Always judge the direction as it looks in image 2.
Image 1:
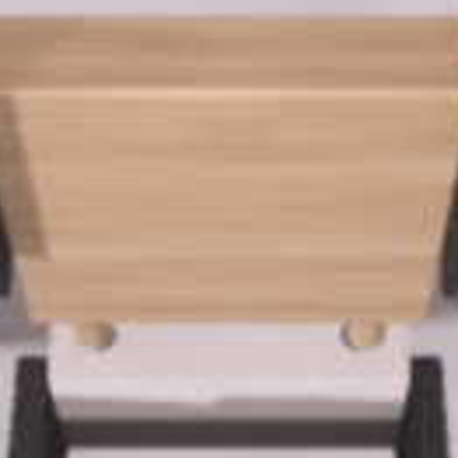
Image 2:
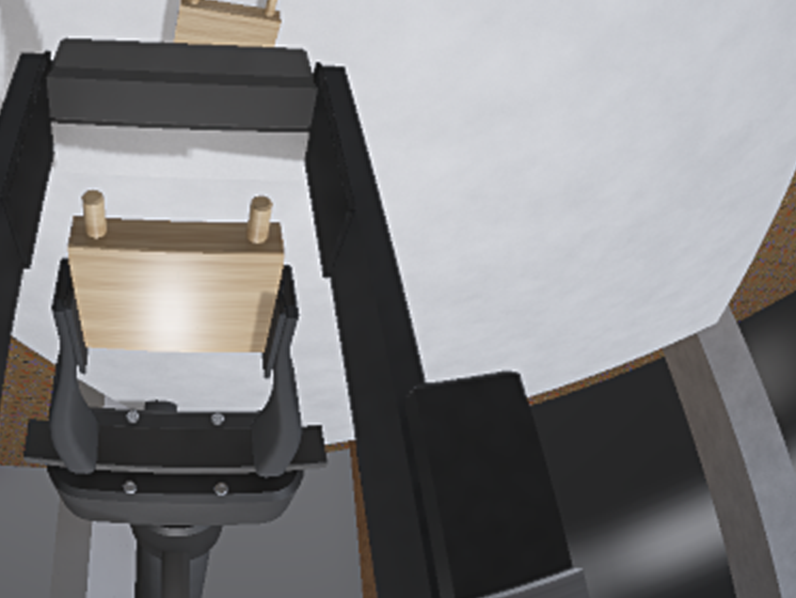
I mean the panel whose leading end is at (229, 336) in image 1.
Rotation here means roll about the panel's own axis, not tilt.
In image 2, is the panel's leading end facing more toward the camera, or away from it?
Toward
